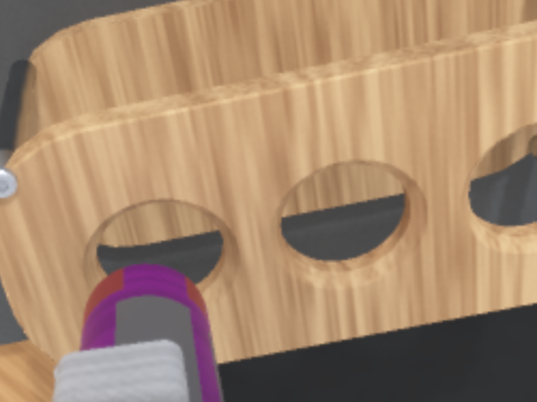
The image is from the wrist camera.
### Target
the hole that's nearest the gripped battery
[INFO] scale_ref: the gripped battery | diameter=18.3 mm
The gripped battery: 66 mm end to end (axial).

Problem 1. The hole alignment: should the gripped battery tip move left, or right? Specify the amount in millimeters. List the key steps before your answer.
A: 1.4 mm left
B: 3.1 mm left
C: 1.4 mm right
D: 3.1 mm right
Leading end at (145, 319), hole at (161, 264)
Gap along the axis ≈ 9.6 mm
Pushed straight in, it lands at (142, 277)
Its miss has a component of 19.7 px left
Scale that way ≈ 6.38 px/mm
Offset = 19.7 / 6.38 = 3.1 mm
So: D
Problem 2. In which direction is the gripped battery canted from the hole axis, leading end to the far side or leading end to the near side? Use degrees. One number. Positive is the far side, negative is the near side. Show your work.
If it were straight, the gripped battery would be seen about 42° from end-on
It's seen about 29° from end-on
Its rear end leans 42 - 29 = 13° to the near side, so its leading end points to the far side
So: 13
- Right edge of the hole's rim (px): (226, 258)
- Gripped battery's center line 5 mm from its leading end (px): (146, 337)
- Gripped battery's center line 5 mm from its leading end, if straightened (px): (147, 343)
